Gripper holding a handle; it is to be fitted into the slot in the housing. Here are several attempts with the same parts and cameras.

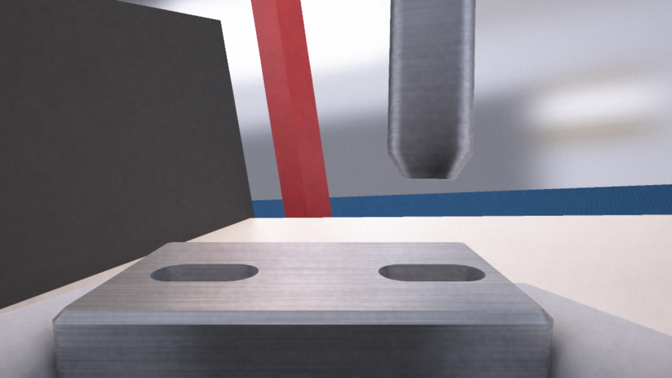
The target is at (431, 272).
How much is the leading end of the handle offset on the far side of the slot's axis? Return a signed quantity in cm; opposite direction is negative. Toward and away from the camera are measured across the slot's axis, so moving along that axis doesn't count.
0.24
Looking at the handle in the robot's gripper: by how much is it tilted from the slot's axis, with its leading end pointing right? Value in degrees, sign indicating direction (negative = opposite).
0

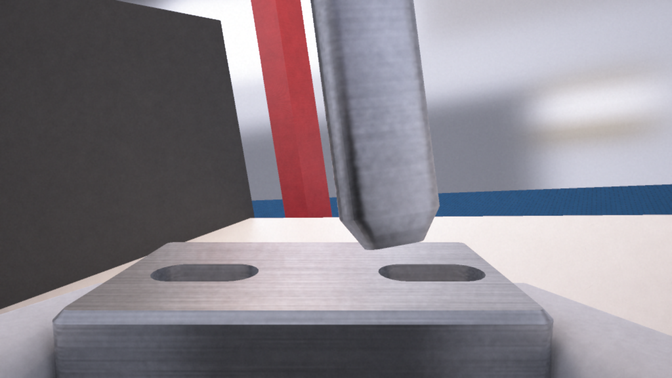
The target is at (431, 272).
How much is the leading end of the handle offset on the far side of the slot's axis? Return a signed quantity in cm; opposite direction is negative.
-1.19
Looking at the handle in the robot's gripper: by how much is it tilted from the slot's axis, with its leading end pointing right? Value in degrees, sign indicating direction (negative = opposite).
8

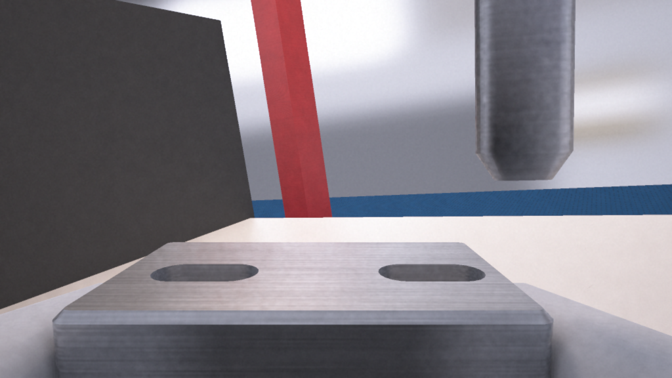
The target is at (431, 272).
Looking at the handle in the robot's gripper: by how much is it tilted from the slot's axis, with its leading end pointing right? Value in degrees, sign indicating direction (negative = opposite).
3

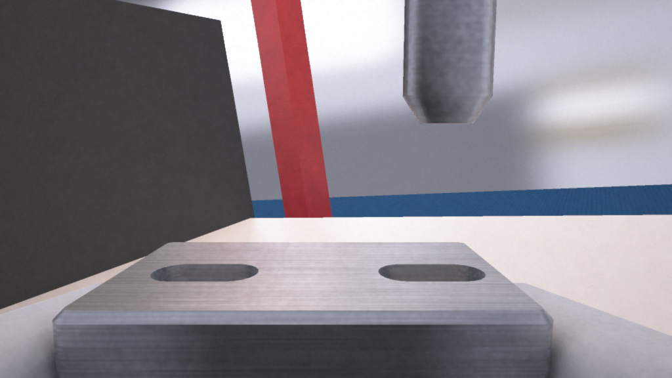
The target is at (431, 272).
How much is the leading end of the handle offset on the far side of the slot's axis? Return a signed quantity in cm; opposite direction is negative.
0.17
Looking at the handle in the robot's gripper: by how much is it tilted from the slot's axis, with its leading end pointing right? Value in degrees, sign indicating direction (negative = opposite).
0

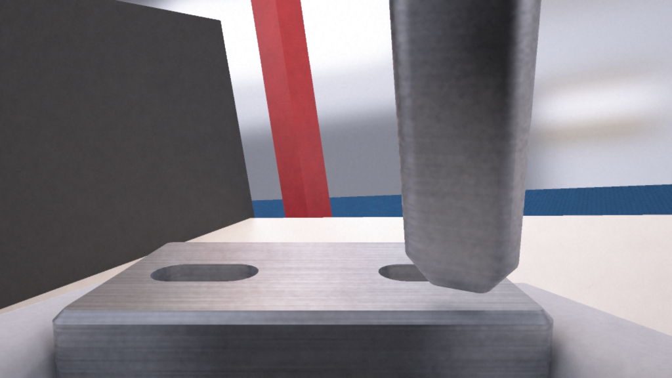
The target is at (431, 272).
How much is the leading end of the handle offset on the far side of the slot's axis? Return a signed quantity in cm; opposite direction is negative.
-1.16
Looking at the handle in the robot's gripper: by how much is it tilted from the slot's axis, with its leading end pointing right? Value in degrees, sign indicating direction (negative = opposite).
2

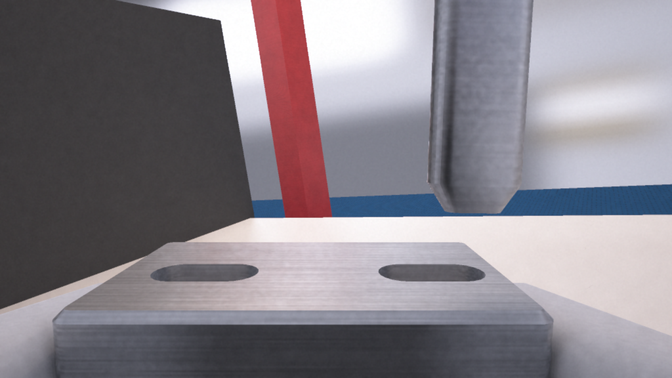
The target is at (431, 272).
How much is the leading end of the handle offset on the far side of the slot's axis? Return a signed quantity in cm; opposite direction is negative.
-0.25
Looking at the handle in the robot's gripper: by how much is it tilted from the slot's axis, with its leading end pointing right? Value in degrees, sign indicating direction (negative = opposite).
-1
